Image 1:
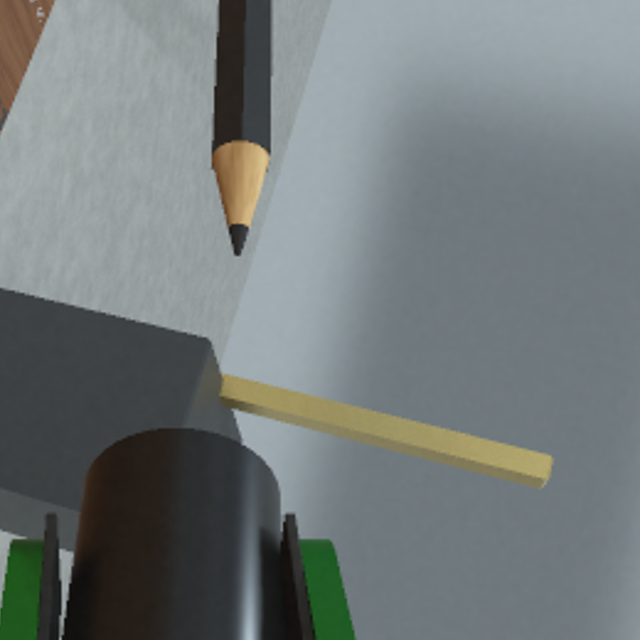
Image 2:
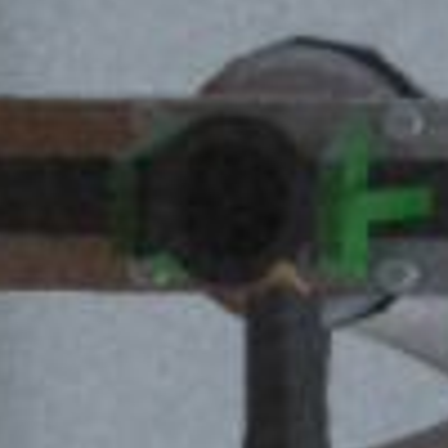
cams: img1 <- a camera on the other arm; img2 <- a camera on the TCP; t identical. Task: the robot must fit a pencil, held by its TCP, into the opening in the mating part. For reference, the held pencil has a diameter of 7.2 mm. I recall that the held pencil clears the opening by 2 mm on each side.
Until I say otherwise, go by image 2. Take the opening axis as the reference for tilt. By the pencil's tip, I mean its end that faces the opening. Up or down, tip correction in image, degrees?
Down 20°
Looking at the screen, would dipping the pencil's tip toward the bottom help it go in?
Yes
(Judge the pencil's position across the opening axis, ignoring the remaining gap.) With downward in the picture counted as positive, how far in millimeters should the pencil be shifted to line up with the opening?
-4.2 mm
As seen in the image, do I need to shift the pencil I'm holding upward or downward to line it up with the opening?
upward
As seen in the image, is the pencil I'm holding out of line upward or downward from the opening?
downward
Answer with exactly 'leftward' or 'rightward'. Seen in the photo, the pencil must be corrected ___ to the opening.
leftward
